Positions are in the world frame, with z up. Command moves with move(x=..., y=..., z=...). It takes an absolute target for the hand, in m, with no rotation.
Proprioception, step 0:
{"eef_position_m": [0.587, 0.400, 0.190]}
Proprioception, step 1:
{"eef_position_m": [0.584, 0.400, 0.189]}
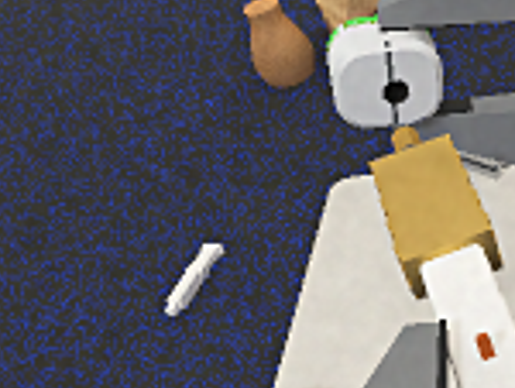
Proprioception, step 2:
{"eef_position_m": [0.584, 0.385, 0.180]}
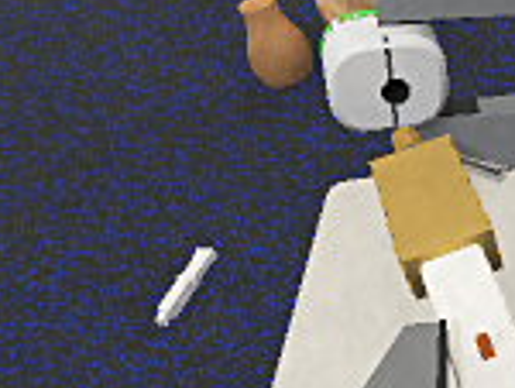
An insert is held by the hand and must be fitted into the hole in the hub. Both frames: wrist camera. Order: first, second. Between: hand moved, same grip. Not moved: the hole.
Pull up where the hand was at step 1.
[0.584, 0.400, 0.189]
